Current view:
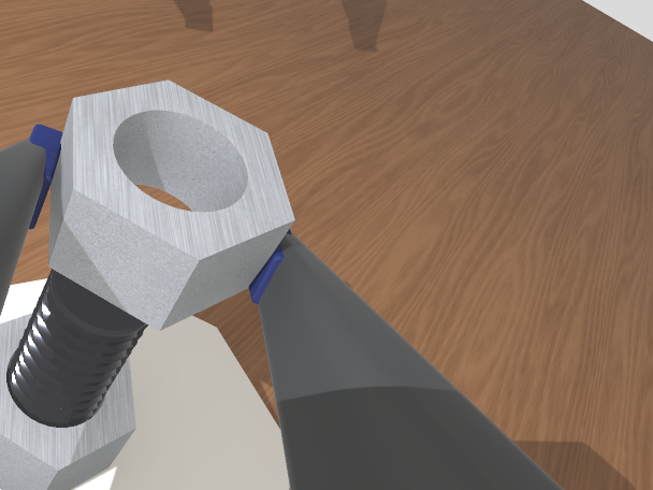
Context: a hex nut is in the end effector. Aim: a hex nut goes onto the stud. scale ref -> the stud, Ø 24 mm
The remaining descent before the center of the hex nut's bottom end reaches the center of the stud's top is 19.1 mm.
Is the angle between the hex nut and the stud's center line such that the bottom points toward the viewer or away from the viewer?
Away
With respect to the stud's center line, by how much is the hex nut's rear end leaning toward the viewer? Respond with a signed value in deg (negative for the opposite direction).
6
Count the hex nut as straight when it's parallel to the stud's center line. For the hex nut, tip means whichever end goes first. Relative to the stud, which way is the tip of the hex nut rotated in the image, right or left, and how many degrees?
Right, 2 degrees
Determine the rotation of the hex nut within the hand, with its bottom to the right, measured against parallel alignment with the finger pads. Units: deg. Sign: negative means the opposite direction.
4
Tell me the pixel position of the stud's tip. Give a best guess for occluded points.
(105, 286)
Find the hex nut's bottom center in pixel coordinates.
(148, 231)
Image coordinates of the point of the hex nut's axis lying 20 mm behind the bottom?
(181, 159)
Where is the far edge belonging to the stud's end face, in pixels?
(122, 255)
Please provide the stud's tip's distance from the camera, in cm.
14.2 cm
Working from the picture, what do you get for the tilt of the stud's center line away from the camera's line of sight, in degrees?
43 degrees
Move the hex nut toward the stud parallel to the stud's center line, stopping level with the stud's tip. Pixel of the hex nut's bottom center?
(115, 292)
